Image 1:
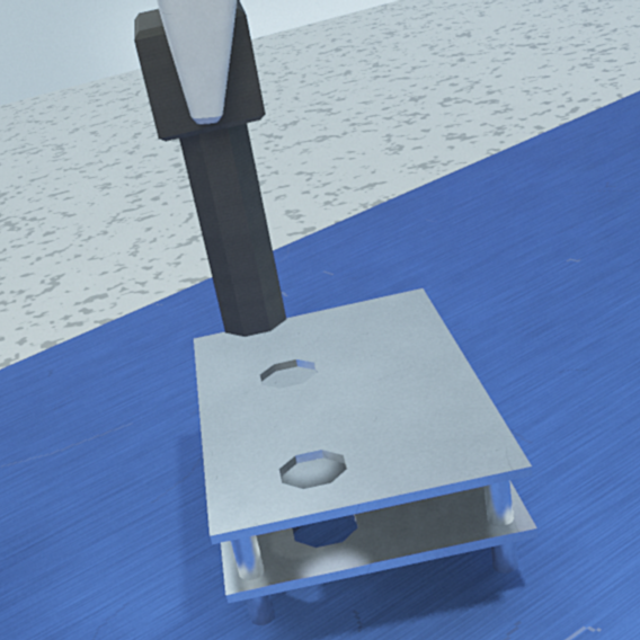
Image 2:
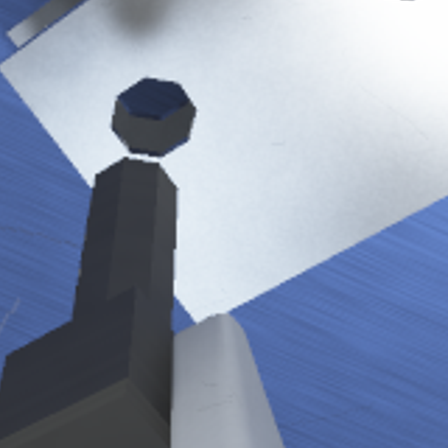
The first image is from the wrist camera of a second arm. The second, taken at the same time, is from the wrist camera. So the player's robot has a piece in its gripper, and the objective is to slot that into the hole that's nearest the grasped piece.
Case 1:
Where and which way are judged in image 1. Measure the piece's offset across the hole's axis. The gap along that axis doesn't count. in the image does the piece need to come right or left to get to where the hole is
right

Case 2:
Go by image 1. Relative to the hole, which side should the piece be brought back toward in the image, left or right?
Right

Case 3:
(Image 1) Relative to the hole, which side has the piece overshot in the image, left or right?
Left

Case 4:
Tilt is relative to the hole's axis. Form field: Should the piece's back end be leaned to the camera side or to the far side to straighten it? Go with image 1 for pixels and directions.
The back end should be leaned 2° to the far side.
